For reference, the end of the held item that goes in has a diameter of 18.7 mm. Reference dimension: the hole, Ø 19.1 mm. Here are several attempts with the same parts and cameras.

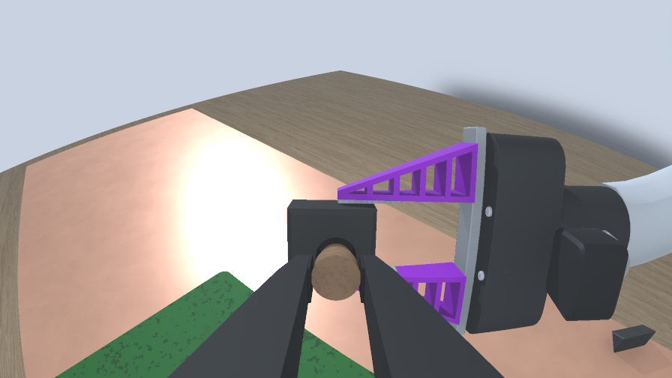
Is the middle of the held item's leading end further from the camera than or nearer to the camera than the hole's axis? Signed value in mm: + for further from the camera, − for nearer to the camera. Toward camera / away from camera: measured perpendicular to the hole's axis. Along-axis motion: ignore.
0.0

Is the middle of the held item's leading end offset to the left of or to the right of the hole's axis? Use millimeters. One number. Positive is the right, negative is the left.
0.0

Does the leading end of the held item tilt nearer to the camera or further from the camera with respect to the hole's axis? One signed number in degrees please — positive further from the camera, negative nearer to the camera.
0
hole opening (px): (336, 256)
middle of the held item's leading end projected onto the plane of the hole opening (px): (336, 256)

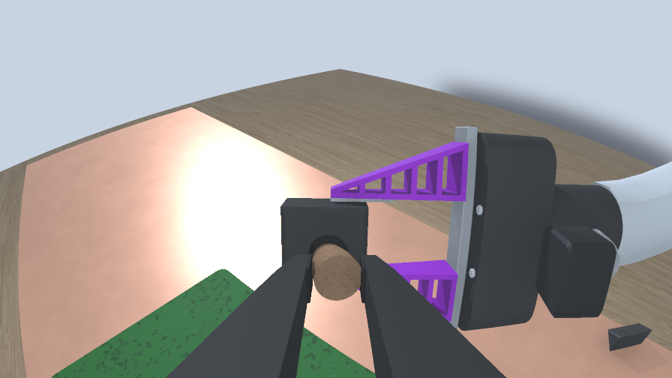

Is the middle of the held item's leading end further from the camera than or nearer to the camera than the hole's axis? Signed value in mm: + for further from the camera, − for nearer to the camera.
-0.1

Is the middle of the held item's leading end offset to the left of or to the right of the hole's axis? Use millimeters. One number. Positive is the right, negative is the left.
-0.1
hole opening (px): (328, 254)
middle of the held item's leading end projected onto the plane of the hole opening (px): (328, 253)

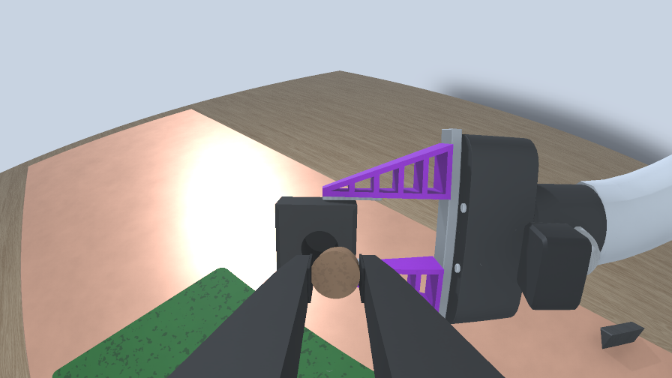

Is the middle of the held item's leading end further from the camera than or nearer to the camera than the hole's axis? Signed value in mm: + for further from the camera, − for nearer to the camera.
0.2

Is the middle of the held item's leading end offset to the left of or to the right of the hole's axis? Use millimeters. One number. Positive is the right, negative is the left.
10.0

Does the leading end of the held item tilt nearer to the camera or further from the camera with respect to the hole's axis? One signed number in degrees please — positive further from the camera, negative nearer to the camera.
7
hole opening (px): (319, 249)
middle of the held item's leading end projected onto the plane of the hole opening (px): (339, 250)

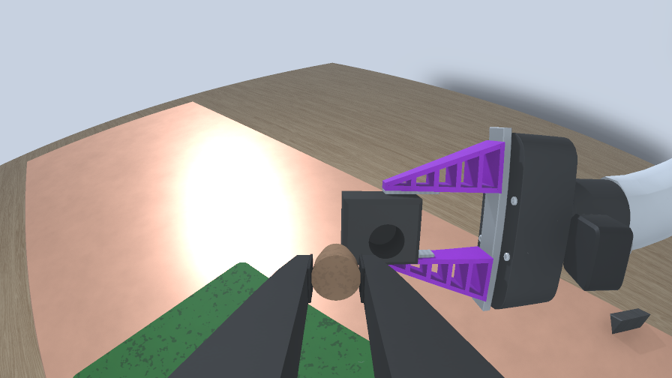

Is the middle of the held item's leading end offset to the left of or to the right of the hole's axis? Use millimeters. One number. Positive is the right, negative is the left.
-26.2

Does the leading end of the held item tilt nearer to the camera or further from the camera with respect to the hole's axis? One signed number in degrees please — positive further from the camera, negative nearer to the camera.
2
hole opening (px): (386, 241)
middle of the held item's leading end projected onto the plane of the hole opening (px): (334, 243)

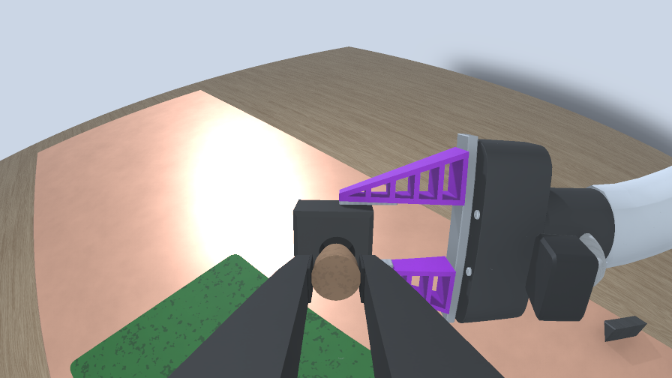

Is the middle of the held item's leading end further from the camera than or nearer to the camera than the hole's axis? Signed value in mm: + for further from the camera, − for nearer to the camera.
-6.7

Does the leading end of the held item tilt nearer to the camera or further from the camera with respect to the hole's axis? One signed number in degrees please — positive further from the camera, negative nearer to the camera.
4
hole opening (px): (336, 253)
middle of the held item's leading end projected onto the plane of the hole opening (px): (337, 242)

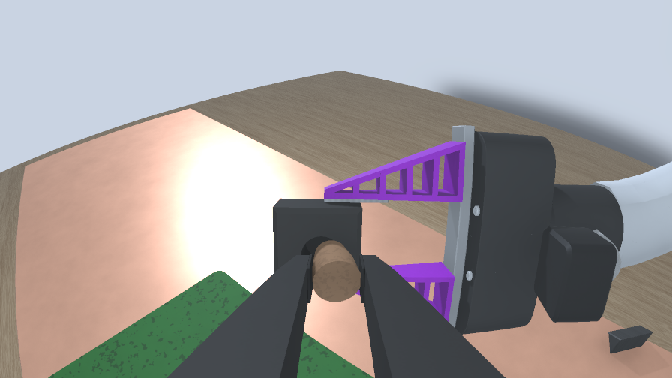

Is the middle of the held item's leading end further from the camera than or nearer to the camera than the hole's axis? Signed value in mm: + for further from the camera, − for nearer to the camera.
-2.1

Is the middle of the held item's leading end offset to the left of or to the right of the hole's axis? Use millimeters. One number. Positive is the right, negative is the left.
4.1

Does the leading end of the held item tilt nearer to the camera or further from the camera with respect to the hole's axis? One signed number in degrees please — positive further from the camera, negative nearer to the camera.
-9
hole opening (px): (321, 255)
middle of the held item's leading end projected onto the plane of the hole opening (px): (330, 252)

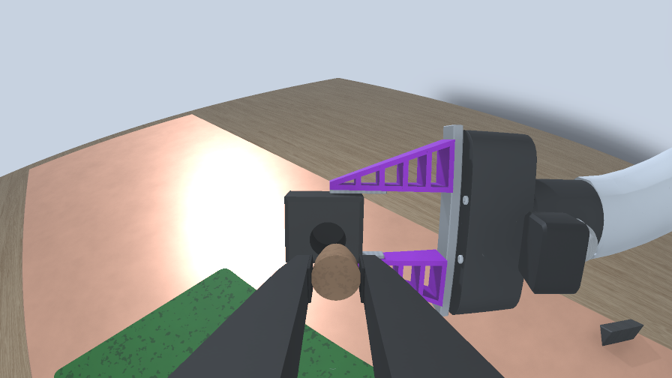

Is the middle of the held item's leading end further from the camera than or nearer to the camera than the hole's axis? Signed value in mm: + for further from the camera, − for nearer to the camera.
2.2

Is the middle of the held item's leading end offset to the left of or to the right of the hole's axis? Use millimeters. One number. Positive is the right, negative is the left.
4.2

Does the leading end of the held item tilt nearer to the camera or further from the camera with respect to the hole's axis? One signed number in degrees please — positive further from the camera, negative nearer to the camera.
-1
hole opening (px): (327, 239)
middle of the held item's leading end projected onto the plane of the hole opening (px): (335, 244)

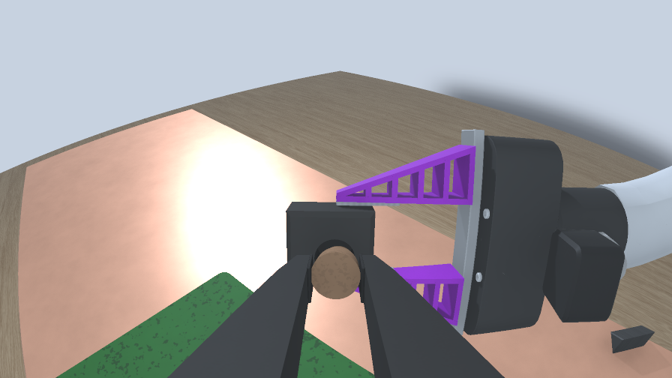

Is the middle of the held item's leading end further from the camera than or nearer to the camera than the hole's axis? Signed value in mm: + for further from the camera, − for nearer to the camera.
0.0

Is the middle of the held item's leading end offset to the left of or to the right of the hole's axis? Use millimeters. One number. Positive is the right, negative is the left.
1.7

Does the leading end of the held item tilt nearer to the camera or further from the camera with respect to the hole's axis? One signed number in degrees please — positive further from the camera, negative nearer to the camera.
6
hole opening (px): (334, 258)
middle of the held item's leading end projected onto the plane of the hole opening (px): (338, 258)
